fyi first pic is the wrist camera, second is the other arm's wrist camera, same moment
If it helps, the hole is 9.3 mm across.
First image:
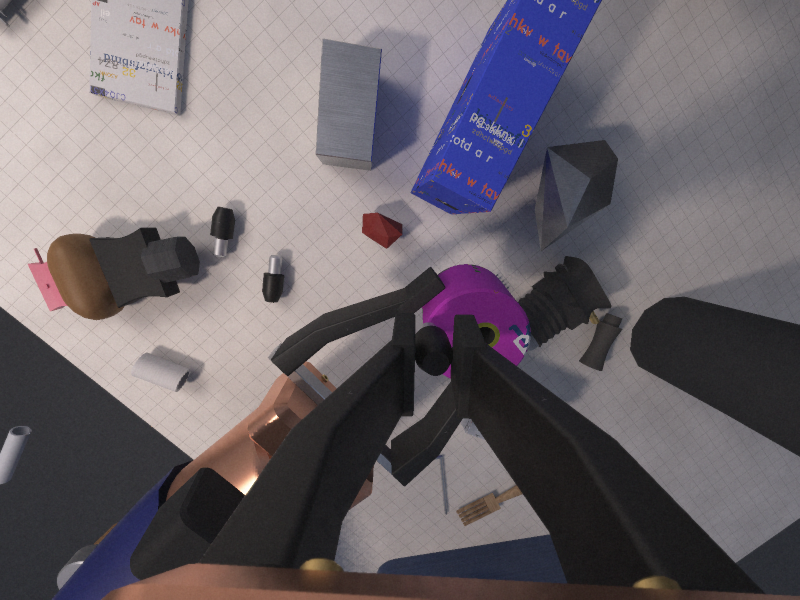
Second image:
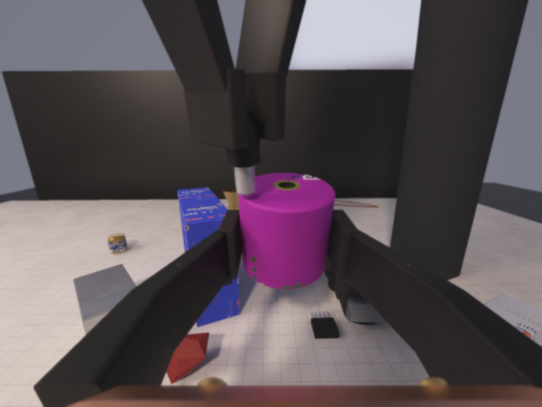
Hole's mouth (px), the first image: x=484, y=336
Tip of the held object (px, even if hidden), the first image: x=428, y=330
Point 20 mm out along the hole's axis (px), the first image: x=493, y=358
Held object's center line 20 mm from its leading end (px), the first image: x=432, y=348
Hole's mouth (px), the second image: x=286, y=185
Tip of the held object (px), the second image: x=246, y=193
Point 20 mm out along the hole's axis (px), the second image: x=288, y=146
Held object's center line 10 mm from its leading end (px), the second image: x=244, y=171
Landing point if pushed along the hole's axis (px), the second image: x=246, y=199
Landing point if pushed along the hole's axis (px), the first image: x=427, y=328
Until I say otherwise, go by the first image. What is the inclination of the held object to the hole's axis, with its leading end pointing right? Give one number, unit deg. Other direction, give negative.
-4
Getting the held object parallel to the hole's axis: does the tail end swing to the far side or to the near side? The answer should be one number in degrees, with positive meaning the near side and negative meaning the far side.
-4
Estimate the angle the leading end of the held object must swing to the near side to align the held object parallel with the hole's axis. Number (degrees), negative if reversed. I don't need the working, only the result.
4
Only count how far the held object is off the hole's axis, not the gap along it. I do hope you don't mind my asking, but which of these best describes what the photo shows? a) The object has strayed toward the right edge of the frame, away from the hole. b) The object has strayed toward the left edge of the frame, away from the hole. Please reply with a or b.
b
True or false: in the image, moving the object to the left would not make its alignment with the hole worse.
False
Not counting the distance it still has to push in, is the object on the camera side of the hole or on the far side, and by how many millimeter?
On the camera side, 10.5 mm.
